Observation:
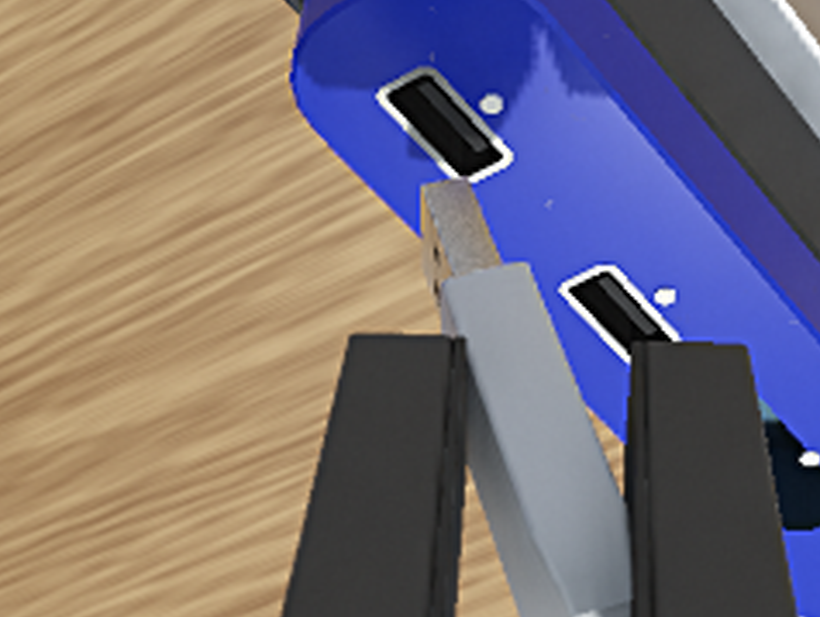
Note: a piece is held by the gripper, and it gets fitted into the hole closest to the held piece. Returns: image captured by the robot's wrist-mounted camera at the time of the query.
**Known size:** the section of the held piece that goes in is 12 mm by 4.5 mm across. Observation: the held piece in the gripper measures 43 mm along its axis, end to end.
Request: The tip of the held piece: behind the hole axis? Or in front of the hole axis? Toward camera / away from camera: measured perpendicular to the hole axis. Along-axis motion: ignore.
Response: Behind

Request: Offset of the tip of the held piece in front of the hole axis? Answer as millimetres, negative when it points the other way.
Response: -3.1

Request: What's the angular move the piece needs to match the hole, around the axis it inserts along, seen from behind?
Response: 36 degrees counterclockwise

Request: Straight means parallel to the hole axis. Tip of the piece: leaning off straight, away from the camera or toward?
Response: Toward

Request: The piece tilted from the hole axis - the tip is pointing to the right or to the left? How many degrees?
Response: 20° left

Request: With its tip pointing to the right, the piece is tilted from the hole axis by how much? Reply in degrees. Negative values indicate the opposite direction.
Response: -20

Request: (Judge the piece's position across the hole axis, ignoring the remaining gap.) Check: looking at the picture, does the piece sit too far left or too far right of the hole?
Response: Too far right

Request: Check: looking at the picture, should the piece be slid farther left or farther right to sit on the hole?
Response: Farther left
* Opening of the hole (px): (445, 126)
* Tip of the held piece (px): (444, 221)
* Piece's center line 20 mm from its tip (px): (509, 396)
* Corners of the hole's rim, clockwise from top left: (383, 95), (427, 71), (506, 157), (463, 179)
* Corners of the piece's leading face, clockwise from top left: (419, 183), (468, 172), (467, 257), (421, 268)
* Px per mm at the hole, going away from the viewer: 8.1
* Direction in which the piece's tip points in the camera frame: [-0.32, -0.68, 0.66]
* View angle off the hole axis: 40°
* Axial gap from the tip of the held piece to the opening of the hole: 9.7 mm
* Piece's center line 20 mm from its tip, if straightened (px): (427, 386)
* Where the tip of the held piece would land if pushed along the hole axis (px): (451, 152)
